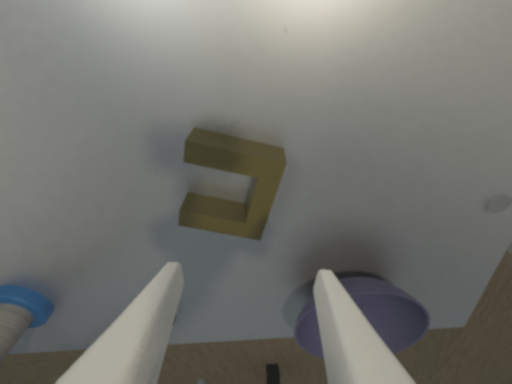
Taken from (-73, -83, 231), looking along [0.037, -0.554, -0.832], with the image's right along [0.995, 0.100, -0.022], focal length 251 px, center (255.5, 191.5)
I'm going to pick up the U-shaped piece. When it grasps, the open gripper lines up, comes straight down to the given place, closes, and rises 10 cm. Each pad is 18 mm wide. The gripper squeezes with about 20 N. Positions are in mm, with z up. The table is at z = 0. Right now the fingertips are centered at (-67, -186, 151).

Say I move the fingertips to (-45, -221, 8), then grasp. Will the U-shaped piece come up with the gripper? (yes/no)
yes

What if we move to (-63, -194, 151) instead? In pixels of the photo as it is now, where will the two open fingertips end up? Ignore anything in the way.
(191, 283) and (320, 290)

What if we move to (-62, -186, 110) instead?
(208, 220) and (313, 226)

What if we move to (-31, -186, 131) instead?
(257, 249) and (373, 255)
